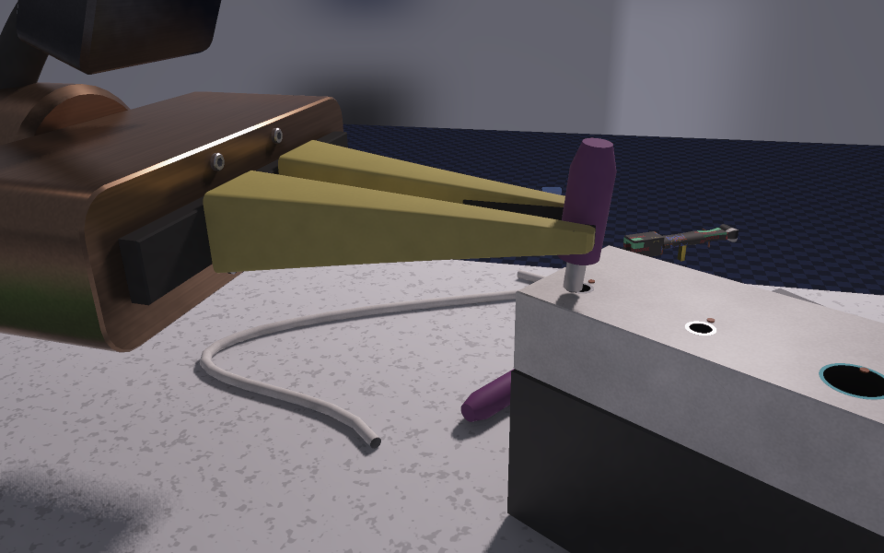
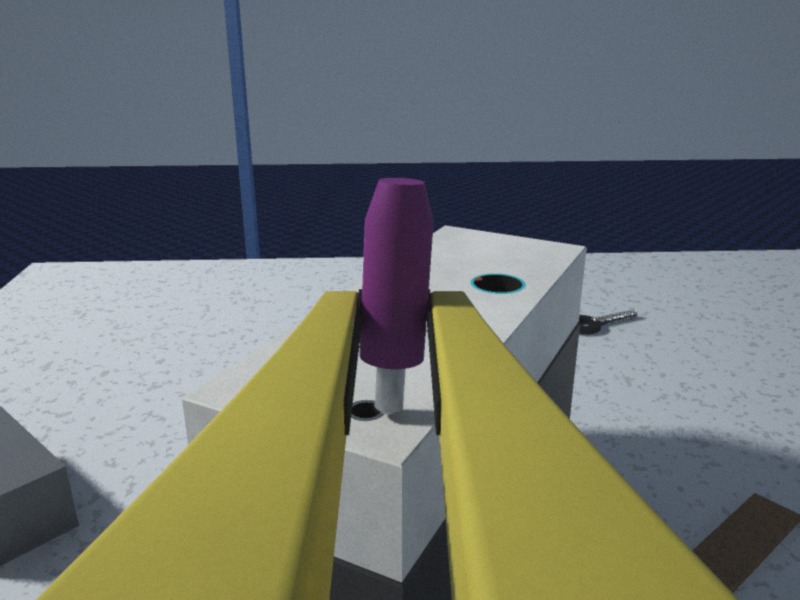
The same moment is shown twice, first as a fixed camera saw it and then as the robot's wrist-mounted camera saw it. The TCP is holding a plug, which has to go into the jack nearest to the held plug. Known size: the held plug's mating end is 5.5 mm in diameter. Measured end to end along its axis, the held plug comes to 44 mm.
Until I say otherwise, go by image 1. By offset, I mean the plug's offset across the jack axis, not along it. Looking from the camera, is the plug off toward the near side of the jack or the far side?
Near side
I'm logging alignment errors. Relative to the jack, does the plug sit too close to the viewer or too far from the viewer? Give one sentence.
It sits too close to the viewer.
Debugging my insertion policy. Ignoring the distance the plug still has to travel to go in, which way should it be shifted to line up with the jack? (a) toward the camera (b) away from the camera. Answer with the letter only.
b
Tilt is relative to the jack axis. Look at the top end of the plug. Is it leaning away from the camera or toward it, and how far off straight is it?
Toward the camera, 4 degrees
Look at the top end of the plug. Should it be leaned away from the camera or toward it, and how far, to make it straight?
Away from the camera, 4 degrees
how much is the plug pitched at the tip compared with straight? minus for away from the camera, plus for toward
-4°
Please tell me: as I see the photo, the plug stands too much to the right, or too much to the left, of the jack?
Too much to the left
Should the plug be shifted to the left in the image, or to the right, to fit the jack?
It should be shifted to the right.
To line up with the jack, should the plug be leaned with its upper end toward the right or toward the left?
Its upper end should be leaned toward the left.
